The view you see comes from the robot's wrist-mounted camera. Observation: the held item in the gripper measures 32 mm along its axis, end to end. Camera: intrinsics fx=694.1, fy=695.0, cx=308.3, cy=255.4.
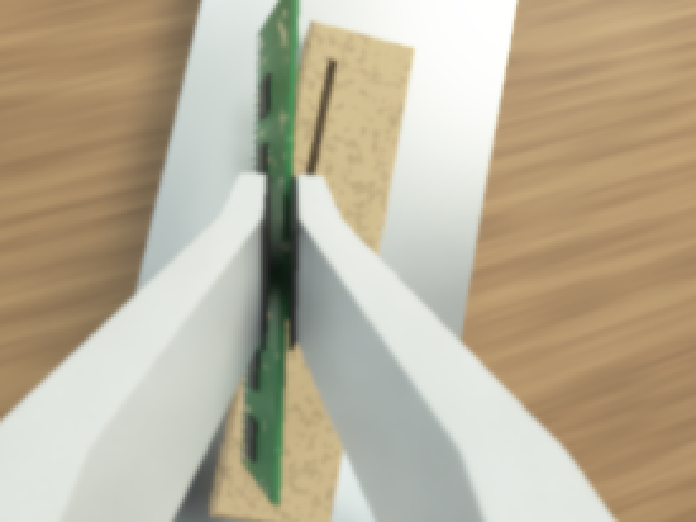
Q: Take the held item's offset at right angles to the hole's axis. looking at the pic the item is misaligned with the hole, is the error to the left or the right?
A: to the left
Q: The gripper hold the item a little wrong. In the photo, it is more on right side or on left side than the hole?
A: Left side
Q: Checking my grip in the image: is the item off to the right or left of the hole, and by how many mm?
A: Left, 11.1 mm
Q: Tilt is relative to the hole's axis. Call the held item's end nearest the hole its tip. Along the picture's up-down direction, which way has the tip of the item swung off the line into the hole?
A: Upward
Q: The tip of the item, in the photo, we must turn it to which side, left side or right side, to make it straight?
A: right
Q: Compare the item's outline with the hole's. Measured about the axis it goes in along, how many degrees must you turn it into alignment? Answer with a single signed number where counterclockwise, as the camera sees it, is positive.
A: -10 degrees
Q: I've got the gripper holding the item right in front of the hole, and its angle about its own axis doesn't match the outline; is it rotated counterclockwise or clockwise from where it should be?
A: It's rotated 10° counterclockwise from where it should be.
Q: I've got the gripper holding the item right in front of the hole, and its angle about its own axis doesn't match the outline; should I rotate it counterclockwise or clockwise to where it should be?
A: Rotate it 10° clockwise.
